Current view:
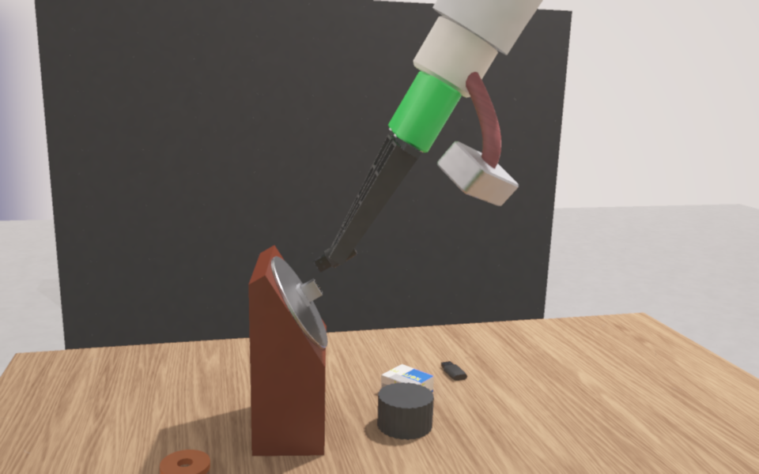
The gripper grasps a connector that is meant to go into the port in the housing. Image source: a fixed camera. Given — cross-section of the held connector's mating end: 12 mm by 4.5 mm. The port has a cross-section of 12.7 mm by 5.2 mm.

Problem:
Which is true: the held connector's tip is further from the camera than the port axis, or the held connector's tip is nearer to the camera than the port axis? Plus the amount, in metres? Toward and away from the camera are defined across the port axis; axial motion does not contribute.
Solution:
Unclear from this view: somewhere between 0.017 m nearer and 0.004 m further. I'd look again from closer, or from another side.
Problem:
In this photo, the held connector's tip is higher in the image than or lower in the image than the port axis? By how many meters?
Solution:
higher, 0.016 m
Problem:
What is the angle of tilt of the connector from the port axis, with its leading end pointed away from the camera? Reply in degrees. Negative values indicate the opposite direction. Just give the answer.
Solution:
0
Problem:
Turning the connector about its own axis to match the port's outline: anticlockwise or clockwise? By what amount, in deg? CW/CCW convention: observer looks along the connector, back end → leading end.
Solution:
Can't tell exactly from this view: probably between 20° clockwise and 15° anticlockwise. I'd look again from closer, or from another side.
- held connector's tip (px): [316, 266]
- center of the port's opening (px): [318, 286]
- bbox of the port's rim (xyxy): [314, 279, 321, 293]
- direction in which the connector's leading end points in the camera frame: [-0.87, 0.49, 0.06]
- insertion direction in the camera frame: [-0.87, 0.49, 0.06]
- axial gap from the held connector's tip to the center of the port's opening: 0.008 m
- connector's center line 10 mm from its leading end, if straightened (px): [326, 260]
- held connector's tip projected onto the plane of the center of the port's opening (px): [309, 270]
